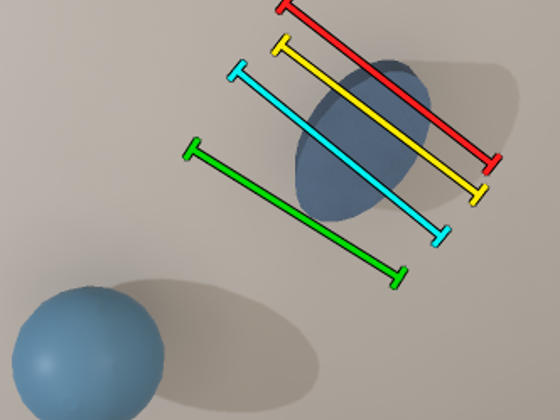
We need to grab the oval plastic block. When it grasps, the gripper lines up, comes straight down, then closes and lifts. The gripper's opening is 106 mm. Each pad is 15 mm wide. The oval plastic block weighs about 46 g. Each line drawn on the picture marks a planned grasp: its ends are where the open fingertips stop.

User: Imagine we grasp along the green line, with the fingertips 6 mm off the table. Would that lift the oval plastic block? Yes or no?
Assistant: No
